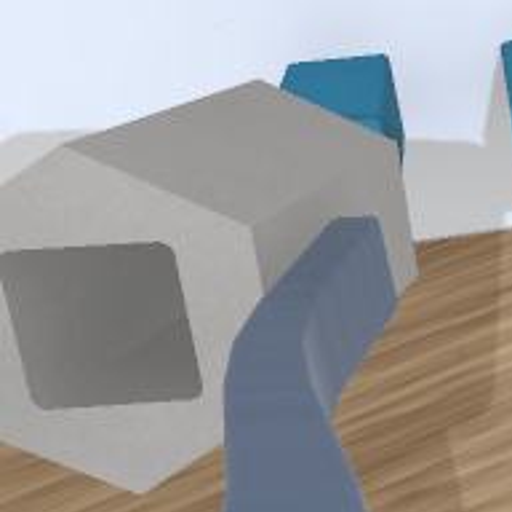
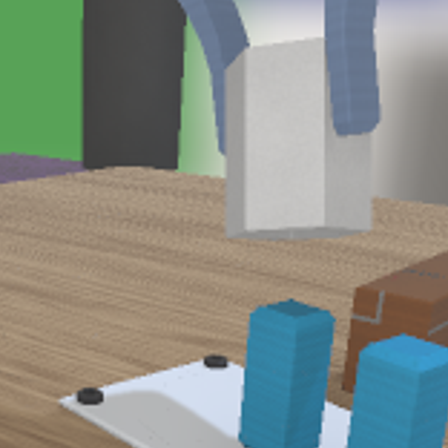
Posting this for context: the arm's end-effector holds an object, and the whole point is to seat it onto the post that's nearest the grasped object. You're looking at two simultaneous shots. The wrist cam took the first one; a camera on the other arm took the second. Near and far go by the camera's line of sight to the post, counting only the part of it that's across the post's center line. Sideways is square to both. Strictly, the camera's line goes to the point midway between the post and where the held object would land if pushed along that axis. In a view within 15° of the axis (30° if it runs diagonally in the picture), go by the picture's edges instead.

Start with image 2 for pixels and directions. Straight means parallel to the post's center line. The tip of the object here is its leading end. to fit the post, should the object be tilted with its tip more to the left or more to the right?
left
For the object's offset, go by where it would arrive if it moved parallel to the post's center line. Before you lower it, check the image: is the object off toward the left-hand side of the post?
Yes
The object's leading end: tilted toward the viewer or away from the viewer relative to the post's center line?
Toward
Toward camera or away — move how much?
3 mm toward the camera.
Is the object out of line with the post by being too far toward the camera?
No
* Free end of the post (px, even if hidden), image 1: [330, 181]
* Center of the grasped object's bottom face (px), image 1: [285, 216]
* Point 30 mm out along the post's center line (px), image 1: [307, 292]
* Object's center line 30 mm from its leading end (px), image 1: [131, 309]
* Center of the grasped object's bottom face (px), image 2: [296, 234]
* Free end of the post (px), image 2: [293, 308]
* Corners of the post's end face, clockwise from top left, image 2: [256, 306], [290, 298], [330, 310], [296, 319]
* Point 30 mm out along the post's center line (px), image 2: [309, 157]
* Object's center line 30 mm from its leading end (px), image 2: [296, 82]
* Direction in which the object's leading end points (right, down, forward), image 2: [0.01, 1.00, 0.06]
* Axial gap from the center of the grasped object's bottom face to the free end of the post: 14 mm
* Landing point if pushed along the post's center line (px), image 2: [288, 303]
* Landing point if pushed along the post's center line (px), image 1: [299, 169]
